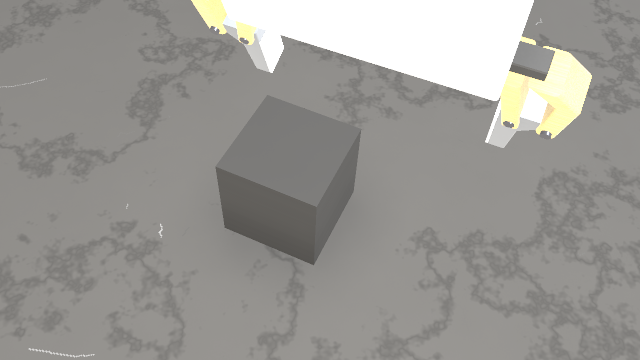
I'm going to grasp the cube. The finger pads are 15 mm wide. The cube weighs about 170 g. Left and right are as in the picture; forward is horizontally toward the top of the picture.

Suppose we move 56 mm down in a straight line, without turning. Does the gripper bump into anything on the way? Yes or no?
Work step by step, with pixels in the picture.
Path of the gripper's tip: [380, 93] to [369, 166]
Height above the table: 98 mm to 42 mm
After 40 mm, a finger hits the cube at [270, 125].
Answer: Yes
